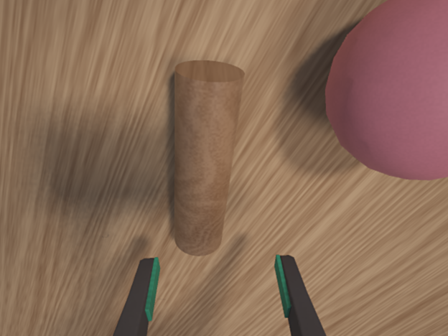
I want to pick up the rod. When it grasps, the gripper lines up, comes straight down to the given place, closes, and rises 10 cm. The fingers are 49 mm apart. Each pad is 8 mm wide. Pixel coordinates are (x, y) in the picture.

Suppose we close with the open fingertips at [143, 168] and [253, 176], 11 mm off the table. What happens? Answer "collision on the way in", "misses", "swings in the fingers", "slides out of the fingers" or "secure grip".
secure grip
